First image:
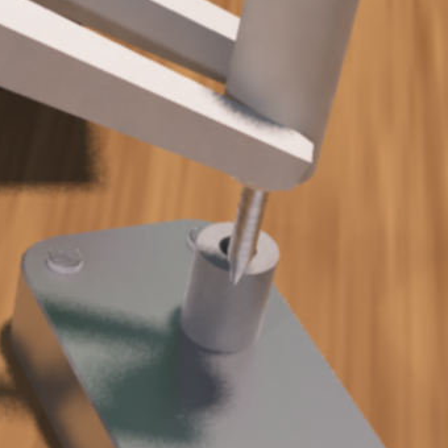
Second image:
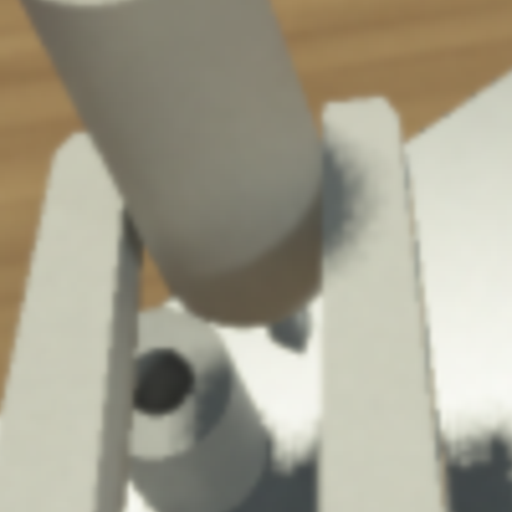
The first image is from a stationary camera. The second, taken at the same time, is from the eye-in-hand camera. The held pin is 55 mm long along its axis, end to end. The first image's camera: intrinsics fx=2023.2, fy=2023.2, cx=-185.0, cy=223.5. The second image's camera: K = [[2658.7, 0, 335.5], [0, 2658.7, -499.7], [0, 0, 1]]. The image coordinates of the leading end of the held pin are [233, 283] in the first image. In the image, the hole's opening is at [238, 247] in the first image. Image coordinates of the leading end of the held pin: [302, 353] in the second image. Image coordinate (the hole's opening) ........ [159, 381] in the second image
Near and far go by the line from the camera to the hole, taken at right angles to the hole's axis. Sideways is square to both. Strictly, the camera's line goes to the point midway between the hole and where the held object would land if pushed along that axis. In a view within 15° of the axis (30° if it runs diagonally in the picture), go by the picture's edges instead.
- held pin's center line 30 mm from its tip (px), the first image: [289, 51]
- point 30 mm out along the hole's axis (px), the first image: [291, 22]
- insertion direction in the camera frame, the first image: [-0.05, 0.78, 0.62]
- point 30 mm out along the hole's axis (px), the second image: [39, 166]
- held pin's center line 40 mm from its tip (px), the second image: [165, 37]
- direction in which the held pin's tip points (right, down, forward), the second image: [0.16, 0.63, 0.76]
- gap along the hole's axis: 2 mm
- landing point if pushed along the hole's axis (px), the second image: [308, 366]
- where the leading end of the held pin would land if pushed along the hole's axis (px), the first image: [230, 298]

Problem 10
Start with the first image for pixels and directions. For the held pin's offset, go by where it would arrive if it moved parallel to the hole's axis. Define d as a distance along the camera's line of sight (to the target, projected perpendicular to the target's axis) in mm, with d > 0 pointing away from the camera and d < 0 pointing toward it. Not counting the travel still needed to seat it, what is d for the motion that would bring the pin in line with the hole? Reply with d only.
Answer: 9

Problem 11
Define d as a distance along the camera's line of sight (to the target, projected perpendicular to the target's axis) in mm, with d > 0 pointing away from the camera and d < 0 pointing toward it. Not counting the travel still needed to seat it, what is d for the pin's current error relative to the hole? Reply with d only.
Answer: -9
